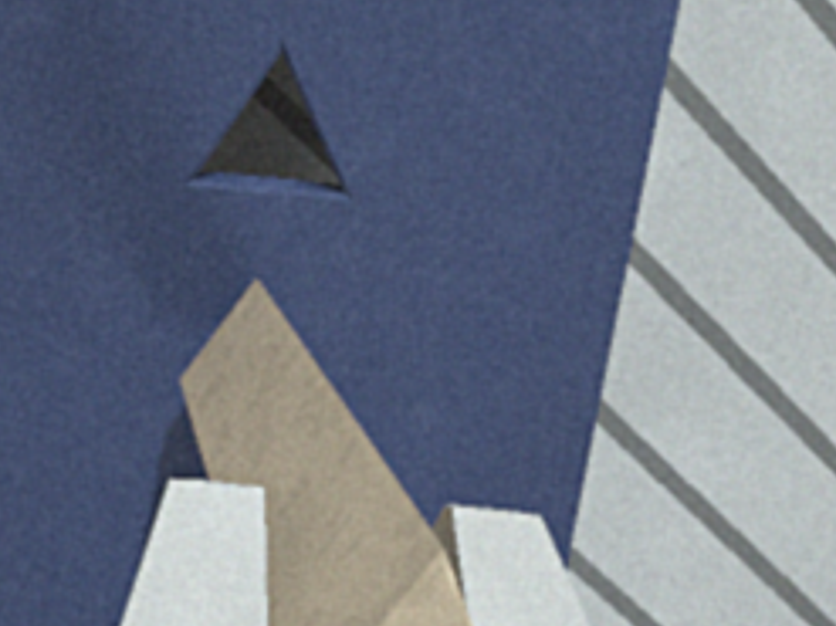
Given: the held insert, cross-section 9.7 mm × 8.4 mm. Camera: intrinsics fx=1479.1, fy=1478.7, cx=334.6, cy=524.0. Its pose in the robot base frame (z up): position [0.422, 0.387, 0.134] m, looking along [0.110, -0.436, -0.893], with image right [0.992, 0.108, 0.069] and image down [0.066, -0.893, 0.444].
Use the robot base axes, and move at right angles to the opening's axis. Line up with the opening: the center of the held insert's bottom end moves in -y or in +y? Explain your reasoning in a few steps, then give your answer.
Move right ≈ 3.3 mm, along [0.99, 0.17, 0.00]
Move away from the camera ≈ -14.9 mm, along [0.17, -0.99, 0.00]
y: 3.3 × 0.17 + -14.9 × -0.99 = 15.3 mm
Answer: +y

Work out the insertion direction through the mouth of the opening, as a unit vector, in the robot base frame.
[0.00, 0.00, -1.00]

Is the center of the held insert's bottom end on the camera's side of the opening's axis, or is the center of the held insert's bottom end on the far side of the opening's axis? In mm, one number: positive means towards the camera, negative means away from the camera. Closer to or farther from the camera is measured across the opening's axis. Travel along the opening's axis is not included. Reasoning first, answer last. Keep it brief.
Tip at [246, 350], opening at [273, 144]
Gap along the axis ≈ 2.9 mm
Pushed straight in, it lands at [246, 337]
Its miss has a component of 190.9 px away from the camera
Scale that way ≈ 12.84 px/mm
Offset = 190.9 / 12.84 = 14.9 mm
Answer: -14.9

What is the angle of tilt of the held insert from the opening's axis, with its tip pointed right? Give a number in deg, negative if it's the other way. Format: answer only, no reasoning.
-6

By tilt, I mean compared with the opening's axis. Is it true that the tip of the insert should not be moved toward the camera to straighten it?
No

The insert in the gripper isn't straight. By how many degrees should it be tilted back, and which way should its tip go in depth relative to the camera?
7°, tip toward the camera

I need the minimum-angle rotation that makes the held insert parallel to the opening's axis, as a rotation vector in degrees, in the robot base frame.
[8, -5, 0]
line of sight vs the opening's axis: 12°
